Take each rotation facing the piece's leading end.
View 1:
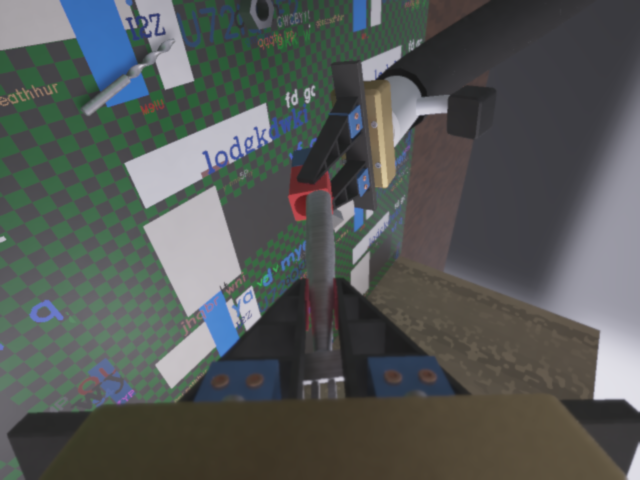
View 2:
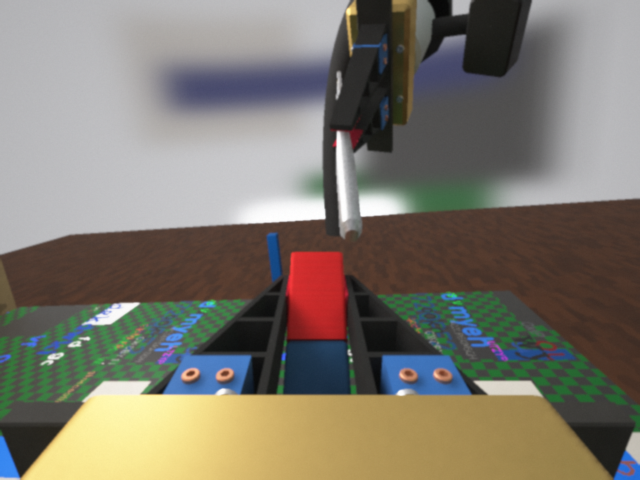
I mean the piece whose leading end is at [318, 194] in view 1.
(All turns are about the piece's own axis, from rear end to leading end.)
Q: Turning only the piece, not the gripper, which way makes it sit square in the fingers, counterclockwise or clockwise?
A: counterclockwise
